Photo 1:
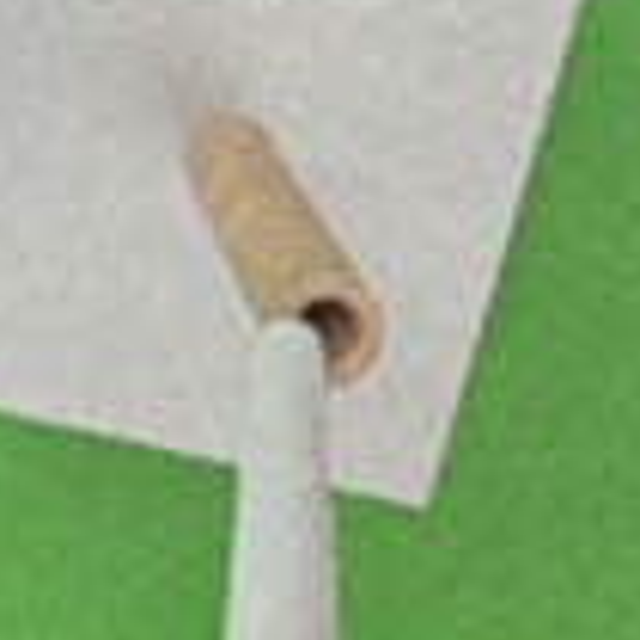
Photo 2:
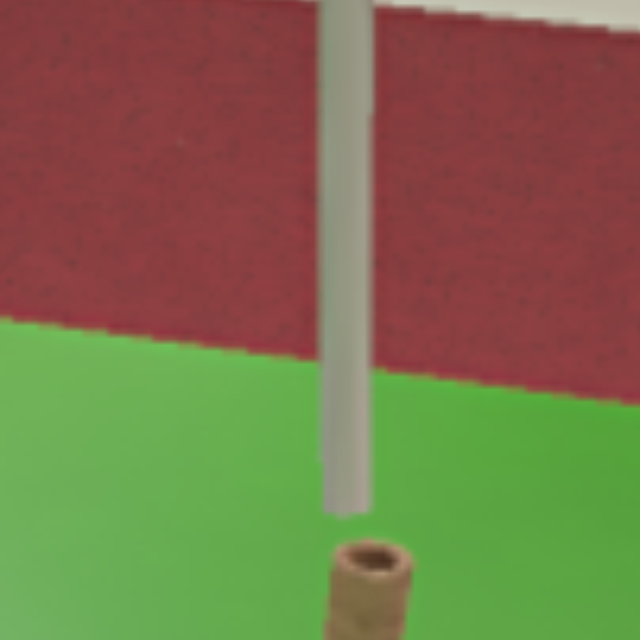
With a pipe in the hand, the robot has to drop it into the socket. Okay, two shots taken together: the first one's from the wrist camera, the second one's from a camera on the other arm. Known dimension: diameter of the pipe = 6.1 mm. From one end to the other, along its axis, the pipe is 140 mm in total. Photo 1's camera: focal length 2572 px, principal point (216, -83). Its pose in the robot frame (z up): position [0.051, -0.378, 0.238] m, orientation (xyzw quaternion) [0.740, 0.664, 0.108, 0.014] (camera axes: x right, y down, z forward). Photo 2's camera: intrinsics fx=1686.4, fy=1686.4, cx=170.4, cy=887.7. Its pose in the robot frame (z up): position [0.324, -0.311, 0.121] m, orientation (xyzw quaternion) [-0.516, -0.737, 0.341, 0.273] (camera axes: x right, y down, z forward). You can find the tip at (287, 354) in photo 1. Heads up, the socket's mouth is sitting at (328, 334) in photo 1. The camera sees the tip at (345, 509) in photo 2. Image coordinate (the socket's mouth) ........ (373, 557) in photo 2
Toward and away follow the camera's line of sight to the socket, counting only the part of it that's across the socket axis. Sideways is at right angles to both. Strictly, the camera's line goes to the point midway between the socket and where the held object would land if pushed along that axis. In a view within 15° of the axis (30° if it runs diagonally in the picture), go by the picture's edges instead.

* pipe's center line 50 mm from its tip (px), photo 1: (284, 494)
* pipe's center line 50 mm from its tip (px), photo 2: (345, 73)

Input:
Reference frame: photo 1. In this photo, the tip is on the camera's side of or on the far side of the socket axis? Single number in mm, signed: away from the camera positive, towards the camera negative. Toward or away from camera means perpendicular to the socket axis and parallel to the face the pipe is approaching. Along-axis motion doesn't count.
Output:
-2.4
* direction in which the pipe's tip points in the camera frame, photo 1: [0.03, -0.02, 1.00]
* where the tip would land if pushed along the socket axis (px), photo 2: (340, 547)
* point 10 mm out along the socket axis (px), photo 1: (349, 373)

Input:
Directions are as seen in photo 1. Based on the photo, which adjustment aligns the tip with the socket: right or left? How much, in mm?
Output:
right, 4.0 mm

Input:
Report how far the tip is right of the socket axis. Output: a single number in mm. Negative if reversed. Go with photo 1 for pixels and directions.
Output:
-4.0
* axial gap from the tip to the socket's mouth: 5.4 mm
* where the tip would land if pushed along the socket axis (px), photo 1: (276, 334)
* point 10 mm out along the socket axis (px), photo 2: (383, 484)

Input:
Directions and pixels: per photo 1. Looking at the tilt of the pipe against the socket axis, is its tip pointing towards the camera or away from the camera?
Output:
away

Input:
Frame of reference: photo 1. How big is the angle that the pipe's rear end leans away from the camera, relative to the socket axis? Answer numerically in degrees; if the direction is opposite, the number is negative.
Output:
-12
